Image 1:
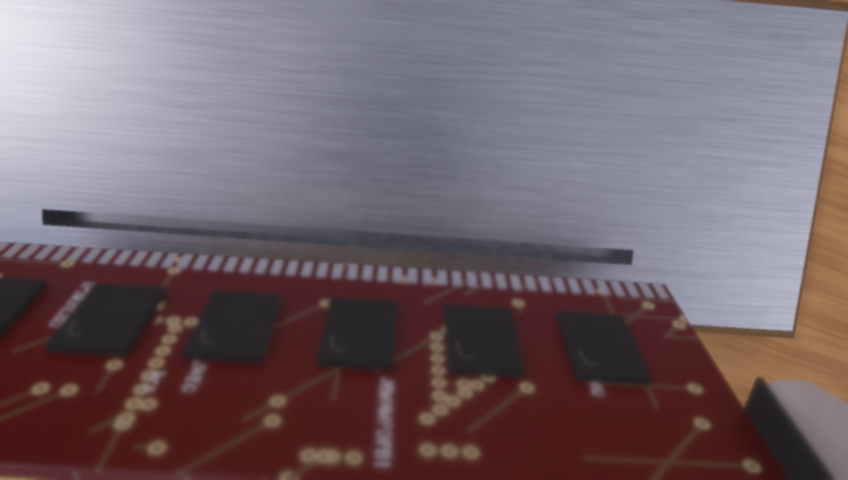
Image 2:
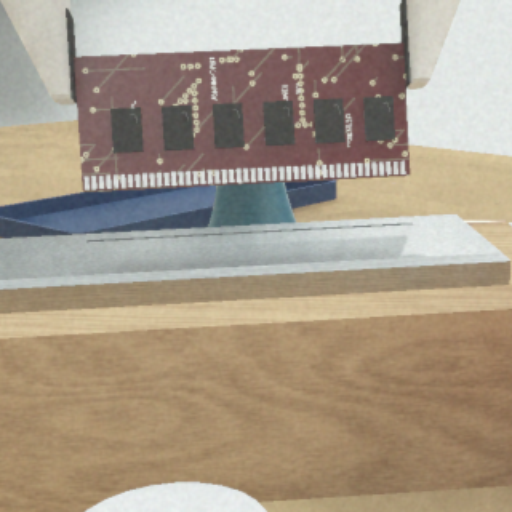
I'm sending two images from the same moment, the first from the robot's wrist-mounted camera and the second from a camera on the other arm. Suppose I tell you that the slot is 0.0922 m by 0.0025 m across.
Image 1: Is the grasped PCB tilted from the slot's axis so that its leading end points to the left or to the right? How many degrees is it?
2° right

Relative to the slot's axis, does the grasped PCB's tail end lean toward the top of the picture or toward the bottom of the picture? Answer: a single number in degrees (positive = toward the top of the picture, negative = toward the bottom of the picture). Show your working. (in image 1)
Leading end at [336, 267]
30 mm back along its center line: [303, 428]
If it were straight, that would be at [306, 336]
The difference has a component of 97.8 px toward the bottom of the picture
At about 10.15 px/mm, that's 97.8 / 10.15 = 9.6 mm
Its tail end leans asin(9.6 / 30) = 19° that way, so its leading end points toward the top of the picture
So: -19

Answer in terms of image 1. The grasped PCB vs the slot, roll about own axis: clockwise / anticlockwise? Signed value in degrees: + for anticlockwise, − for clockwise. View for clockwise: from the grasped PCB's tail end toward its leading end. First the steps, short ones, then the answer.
Across its leading end, its midline runs from [10, 246] to [647, 287]
Matched to the slot, that would run from [10, 245] to [646, 288]
So it's rolled about 0°
So: 0

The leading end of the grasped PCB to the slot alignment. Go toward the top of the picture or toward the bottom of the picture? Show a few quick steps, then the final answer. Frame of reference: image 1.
Leading end at [336, 267], slot at [344, 237]
Gap along the axis ≈ 13.3 mm
Pushed straight in, it lands at [344, 249]
Its miss has a component of 11.7 px toward the bottom of the picture
Scale that way ≈ 6.28 px/mm
Offset = 11.7 / 6.28 = 1.9 mm
So: Up
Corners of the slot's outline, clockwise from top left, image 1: [51, 209], [625, 249], [623, 264], [51, 225]
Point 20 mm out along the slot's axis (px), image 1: [331, 264]
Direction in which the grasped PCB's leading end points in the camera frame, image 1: [-0.01, -0.48, 0.88]
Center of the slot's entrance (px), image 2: [250, 232]
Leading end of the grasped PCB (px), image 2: [247, 183]
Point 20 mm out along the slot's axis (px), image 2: [246, 160]
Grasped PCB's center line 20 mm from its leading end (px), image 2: [243, 111]
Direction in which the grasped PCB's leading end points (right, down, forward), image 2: [0.06, 1.00, 0.04]
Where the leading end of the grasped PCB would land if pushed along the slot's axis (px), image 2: [250, 231]
